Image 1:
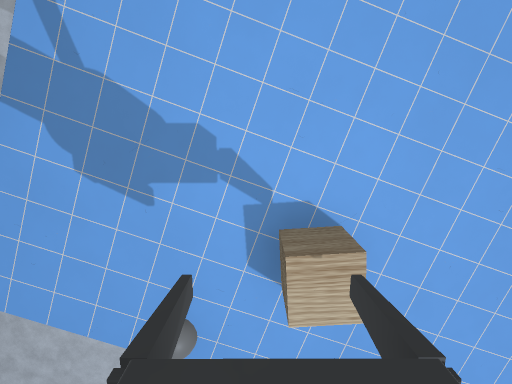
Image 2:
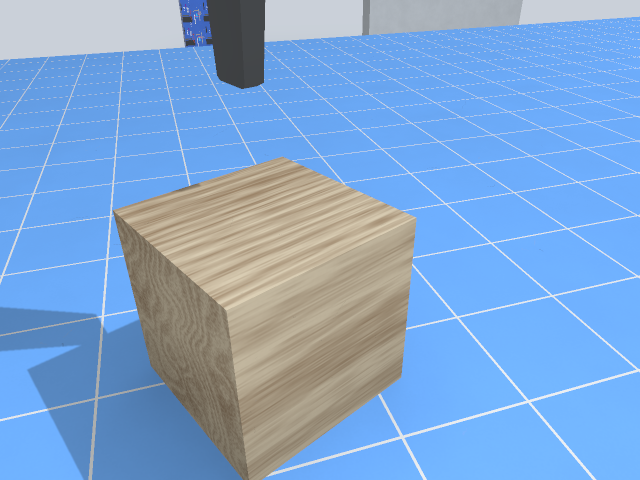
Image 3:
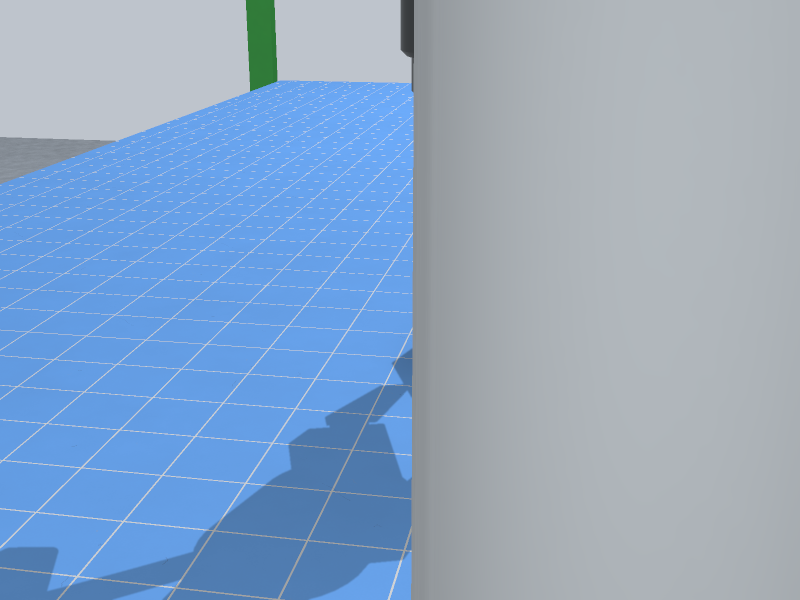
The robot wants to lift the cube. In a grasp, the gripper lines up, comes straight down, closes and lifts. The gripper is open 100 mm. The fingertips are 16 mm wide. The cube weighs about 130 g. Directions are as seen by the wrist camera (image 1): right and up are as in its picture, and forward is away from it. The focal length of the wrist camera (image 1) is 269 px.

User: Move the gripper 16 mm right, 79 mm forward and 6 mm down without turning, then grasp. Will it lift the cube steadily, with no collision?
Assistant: No

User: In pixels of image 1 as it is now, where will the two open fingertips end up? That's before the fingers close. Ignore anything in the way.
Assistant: (229, 262) and (337, 262)
